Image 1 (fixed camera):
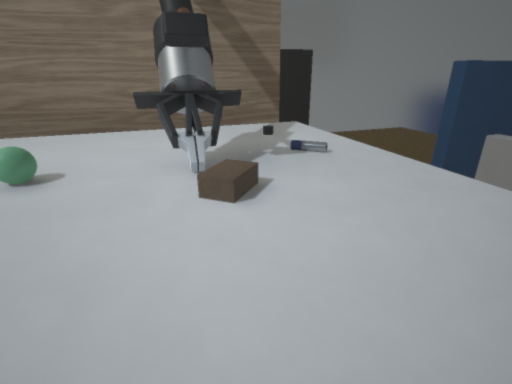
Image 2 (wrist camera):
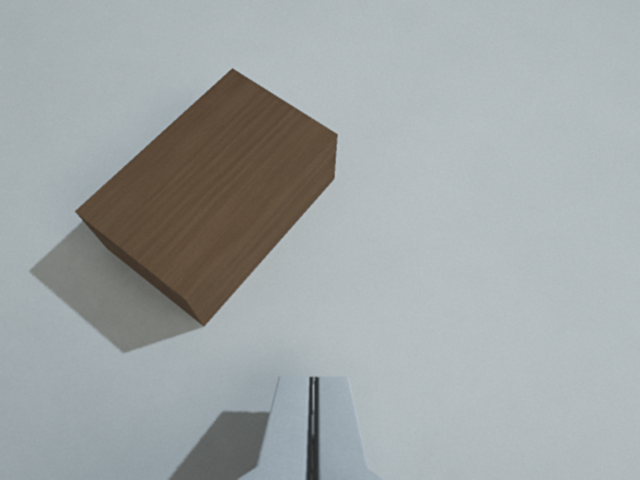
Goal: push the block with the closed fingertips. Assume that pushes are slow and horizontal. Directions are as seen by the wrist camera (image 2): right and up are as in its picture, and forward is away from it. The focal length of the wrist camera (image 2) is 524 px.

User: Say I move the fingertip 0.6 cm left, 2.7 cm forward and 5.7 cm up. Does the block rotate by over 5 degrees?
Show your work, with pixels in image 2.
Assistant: The push goes from (313, 416) to (292, 170).
In image 2, it goes mostly up.
The center of mass is at (218, 193). Projected to the push's height, it's at (219, 197).
The push's line passes right of the center of mass.
Pushing up, right of the center of mass, turns it counterclockwise.
Answer: Yes
